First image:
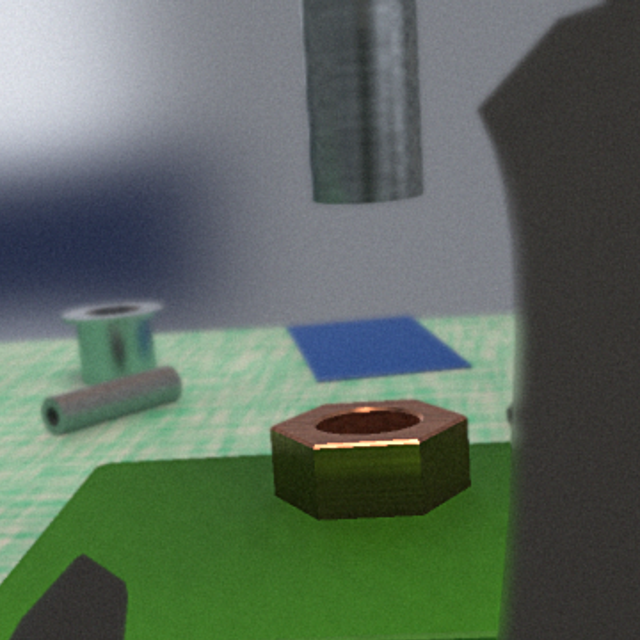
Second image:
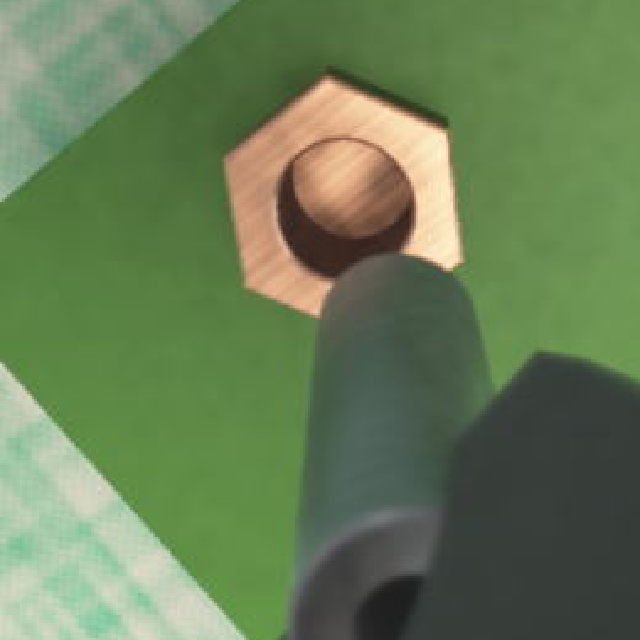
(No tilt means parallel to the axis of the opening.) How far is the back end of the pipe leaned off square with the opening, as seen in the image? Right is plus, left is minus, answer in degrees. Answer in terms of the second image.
2°
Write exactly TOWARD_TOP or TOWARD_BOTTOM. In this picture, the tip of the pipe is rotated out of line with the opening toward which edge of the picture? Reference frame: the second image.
TOWARD_TOP
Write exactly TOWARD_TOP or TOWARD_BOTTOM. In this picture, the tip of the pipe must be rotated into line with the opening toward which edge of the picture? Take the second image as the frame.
TOWARD_BOTTOM
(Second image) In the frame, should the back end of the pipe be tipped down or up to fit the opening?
up
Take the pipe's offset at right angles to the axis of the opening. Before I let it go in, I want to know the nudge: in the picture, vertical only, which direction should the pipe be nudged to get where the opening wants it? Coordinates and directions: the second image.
Up
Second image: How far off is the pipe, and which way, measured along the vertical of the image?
4.3 mm toward the bottom
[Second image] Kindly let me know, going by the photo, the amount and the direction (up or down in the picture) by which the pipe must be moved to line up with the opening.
Up, 4.3 mm
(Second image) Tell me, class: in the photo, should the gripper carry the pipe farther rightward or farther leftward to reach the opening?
It should carry it farther leftward.
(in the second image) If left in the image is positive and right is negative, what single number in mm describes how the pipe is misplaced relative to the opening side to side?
-5.7 mm
